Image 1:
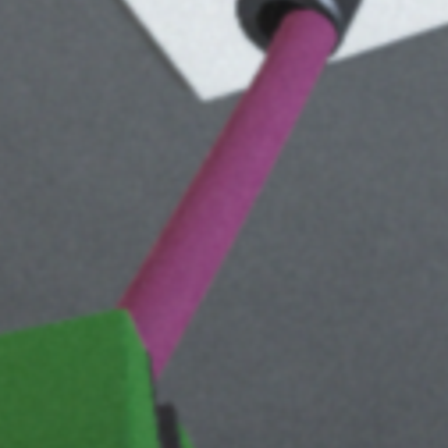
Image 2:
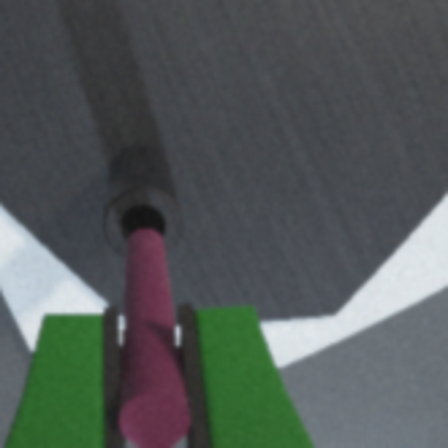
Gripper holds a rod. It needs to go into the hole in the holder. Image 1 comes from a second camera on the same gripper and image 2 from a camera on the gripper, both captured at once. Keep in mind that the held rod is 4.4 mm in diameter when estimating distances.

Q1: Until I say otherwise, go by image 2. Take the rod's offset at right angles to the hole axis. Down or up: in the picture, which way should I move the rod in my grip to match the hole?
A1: up
